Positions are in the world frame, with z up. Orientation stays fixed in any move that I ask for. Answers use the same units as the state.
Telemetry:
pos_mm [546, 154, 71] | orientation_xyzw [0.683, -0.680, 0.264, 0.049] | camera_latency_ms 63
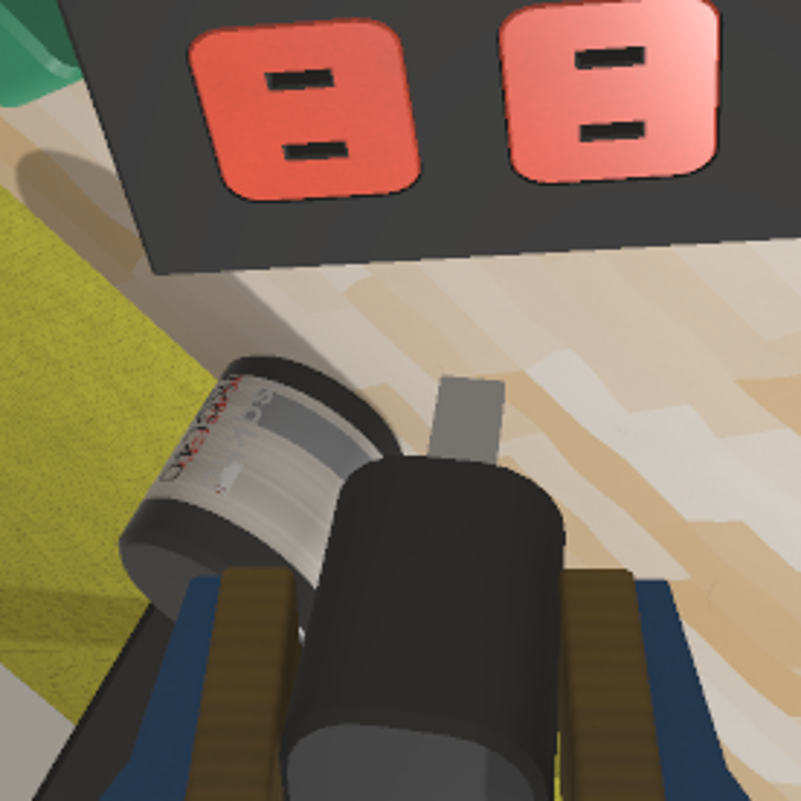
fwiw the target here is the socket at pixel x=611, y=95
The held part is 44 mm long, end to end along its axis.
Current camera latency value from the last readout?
63 ms
